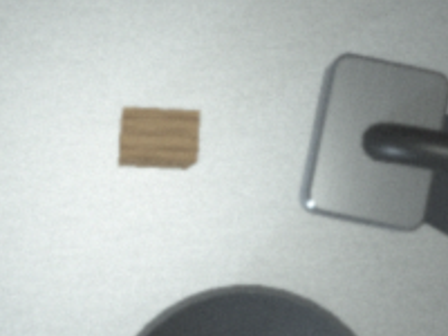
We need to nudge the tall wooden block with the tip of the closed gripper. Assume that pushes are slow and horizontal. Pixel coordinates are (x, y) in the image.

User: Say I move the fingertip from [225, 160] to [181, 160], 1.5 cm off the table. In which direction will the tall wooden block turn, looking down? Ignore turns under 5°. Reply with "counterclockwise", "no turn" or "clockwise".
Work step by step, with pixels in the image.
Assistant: In the image, it goes mostly left.
The center of mass is at [156, 140].
The push's line passes below the center of mass.
Pushing left, below the center of mass, turns it clockwise.
Answer: clockwise
